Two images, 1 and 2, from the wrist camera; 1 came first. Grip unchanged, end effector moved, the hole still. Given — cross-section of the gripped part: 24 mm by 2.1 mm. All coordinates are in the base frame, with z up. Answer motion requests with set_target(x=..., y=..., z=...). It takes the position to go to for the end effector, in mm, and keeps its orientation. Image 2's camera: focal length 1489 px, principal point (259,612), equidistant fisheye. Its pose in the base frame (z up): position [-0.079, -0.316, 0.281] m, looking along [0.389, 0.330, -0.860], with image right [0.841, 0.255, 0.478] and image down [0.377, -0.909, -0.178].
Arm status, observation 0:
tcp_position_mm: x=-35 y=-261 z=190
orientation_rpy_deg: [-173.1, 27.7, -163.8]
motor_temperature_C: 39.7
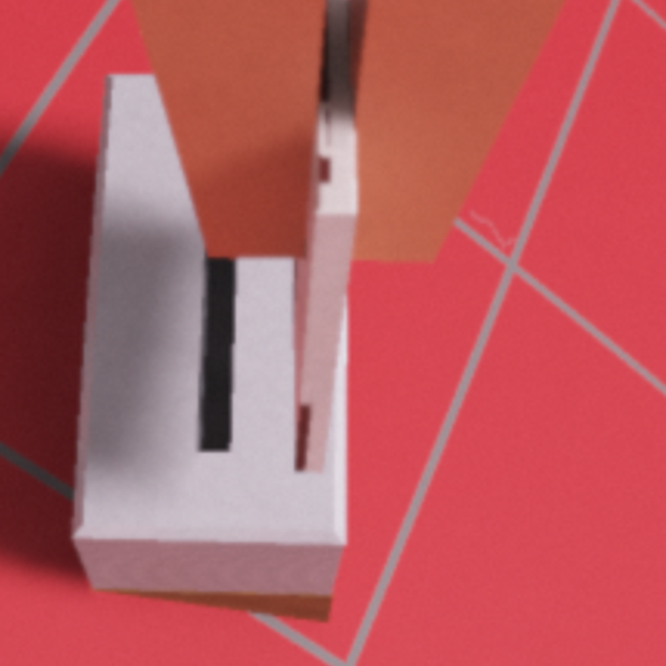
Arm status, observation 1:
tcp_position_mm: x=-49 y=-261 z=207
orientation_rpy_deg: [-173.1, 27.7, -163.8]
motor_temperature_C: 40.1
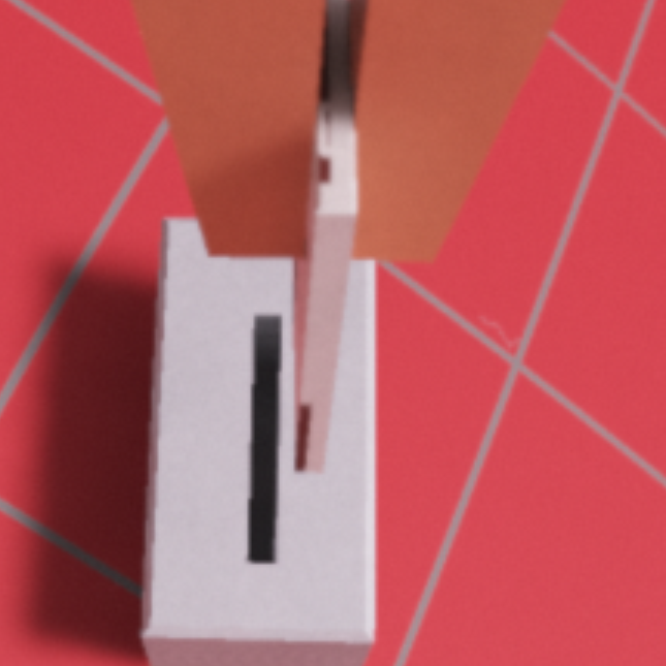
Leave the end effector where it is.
set_target(x=-49, y=-261, z=207)
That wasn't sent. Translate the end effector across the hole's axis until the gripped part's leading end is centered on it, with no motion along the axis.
set_target(x=-52, y=-260, z=206)
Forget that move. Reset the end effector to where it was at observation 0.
set_target(x=-35, y=-261, z=190)
